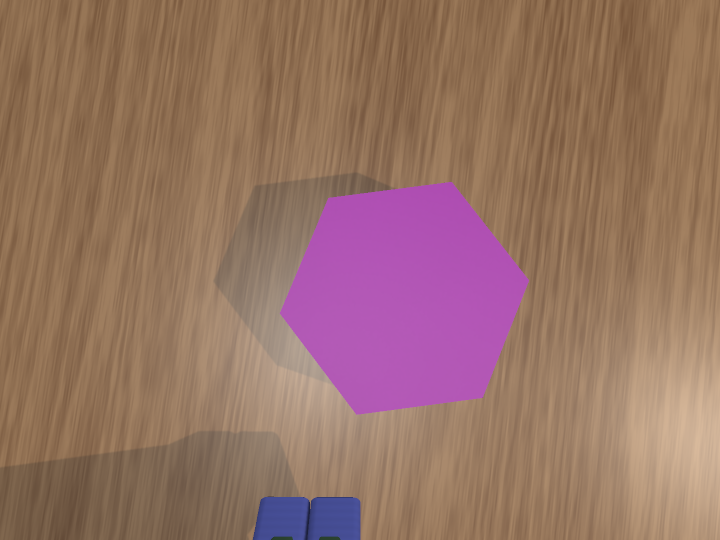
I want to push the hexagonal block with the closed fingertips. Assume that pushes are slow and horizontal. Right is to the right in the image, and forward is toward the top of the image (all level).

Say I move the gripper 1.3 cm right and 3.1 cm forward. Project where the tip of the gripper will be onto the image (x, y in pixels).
(371, 384)

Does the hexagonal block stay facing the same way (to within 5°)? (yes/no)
yes

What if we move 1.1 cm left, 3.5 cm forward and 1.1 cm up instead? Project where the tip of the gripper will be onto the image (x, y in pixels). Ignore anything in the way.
(251, 370)
